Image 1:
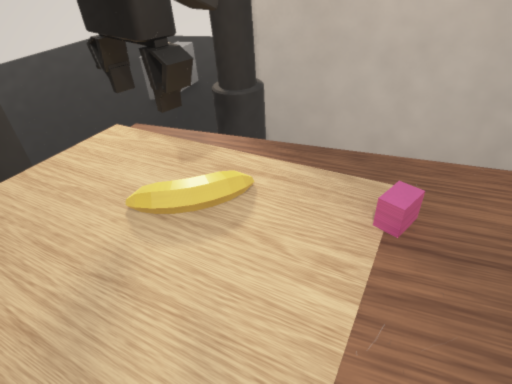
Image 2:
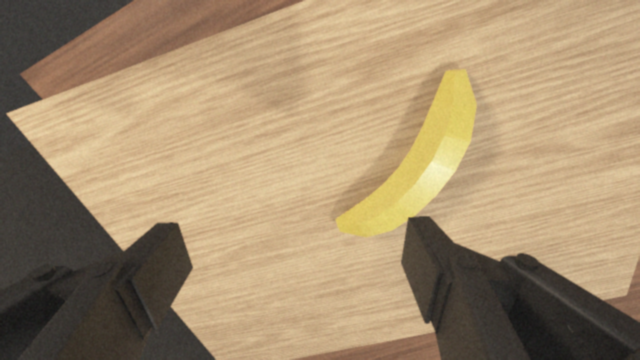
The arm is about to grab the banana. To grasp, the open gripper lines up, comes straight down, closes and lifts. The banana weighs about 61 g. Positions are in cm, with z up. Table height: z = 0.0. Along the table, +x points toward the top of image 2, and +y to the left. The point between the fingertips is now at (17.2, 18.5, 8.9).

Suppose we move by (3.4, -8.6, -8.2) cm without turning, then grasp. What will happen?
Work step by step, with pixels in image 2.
Open fingertips: (384, 106) and (517, 102)
Their height above the table: 0.8 cm
Way in: clear.
The fingers overlap it by 1.8 cm from their tips.
Width at the pads: 2.9 cm
Once gripped, the pads press on it about 10° from head-on.
Weight: about 61 g
Center of mass: (411, 175), 4.7 cm horizontally from the middle of where it's gripped
The pads can hold that.
Answer: It's held firmly, and lifts cleanly.
